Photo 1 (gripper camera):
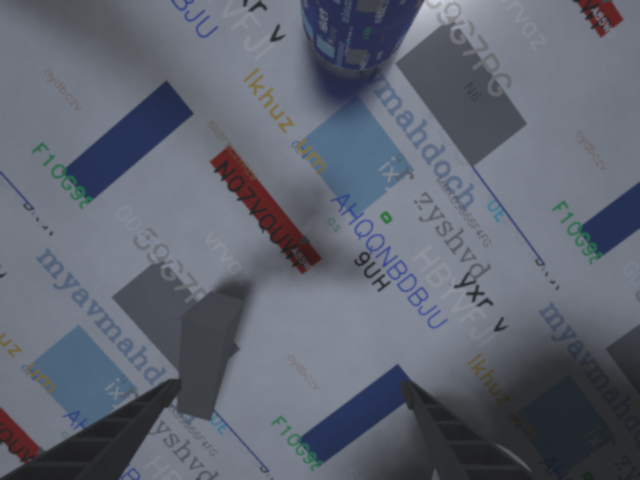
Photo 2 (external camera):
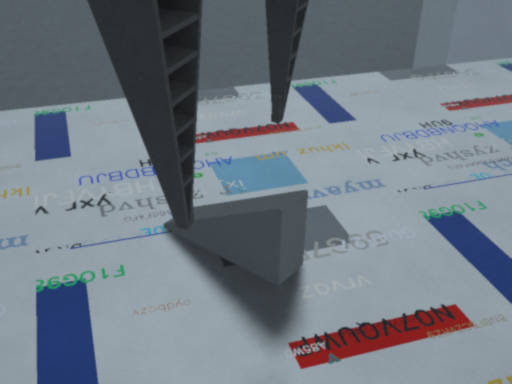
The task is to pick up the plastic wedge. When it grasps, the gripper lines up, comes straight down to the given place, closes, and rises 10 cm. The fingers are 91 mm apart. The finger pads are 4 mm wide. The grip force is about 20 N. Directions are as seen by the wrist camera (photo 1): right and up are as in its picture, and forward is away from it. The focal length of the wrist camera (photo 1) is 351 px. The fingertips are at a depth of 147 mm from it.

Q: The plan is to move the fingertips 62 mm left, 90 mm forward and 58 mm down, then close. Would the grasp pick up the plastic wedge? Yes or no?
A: No

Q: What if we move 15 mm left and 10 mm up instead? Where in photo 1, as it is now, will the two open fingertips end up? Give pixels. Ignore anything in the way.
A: (145, 360) and (363, 362)

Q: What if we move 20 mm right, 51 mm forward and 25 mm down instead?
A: (252, 391) and (414, 392)

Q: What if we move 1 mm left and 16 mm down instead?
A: (178, 422) and (397, 424)

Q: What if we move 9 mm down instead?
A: (181, 404) and (400, 406)
